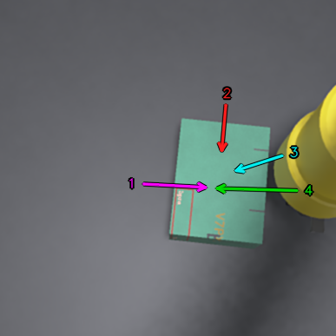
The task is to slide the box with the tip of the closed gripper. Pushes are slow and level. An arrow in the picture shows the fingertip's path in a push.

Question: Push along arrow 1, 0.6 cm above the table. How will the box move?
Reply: It slides along with almost no turn.
